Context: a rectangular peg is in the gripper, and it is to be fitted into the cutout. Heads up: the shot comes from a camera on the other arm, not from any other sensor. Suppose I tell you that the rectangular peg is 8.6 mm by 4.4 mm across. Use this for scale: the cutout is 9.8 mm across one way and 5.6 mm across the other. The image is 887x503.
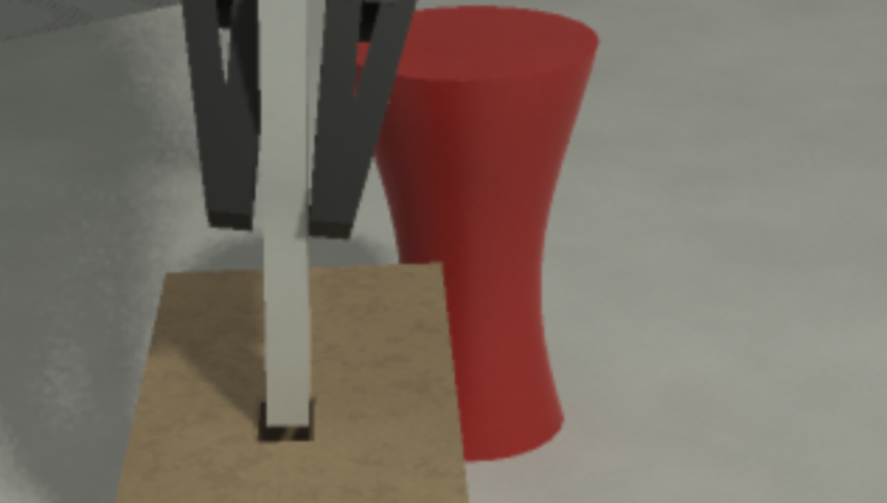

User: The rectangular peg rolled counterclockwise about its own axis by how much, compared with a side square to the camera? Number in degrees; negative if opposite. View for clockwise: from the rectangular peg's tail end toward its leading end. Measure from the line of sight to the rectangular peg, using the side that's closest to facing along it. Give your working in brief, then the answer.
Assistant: Across its leading end, its midline runs from x=268, y=403 to x=309, y=403
Square to the camera, that would run from x=268, y=404 to x=309, y=403
So it's rolled about 2° clockwise
Answer: -2

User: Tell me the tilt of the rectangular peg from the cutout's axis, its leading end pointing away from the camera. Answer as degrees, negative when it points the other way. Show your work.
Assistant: Leading end at x=288, y=403
30 mm back along its center line: x=285, y=142
If it were straight, that would be at x=272, y=134
The difference has a component of 7.4 px closer to the camera
At about 3.36 px/mm, that's 7.4 / 3.36 = 2.2 mm
Its tail end leans asin(2.2 / 30) = 4° that way, so its leading end points farther from the camera
Answer: 4

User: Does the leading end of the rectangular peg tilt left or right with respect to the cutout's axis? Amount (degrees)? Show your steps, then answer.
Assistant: Leading end at x=288, y=403
30 mm back along its center line: x=285, y=142
If it were straight, that would be at x=272, y=134
The difference has a component of 13.0 px right
At about 10.15 px/mm, that's 13.0 / 10.15 = 1.3 mm
Its tail end leans asin(1.3 / 30) = 2° that way, so its leading end points left
Answer: 2° left
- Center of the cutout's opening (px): x=284, y=417
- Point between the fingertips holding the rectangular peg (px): x=279, y=225
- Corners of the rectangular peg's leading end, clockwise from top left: x=269, y=383, x=309, y=383, x=308, y=425, x=267, y=425
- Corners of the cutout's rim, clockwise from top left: x=260, y=397, x=310, y=396, x=309, y=438, x=256, y=440
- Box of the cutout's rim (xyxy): [256, 396, 310, 440]
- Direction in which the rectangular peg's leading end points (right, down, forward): [-0.02, 0.83, 0.56]
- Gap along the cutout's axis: 1.6 mm
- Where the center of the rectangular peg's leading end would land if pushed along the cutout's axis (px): x=289, y=417
